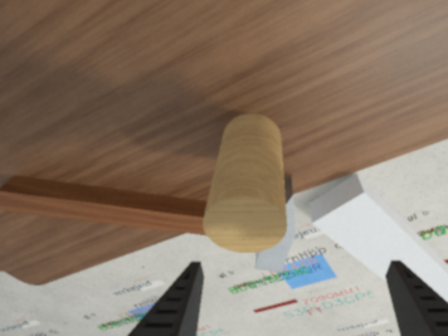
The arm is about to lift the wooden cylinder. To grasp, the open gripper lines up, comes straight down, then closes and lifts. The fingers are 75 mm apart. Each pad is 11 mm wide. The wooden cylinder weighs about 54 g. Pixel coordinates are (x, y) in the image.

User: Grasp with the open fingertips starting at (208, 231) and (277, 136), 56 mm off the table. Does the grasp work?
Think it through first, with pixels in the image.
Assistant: Way in: clear.
The fingers overlap it by 20 mm from their tips.
Width at the pads: 38 mm
Once gripped, the pads press on it head-on.
Weight: about 54 g
Center of mass: (249, 175), 6 mm horizontally from the middle of where it's gripped
The pads can hold that.
Answer: Yes.
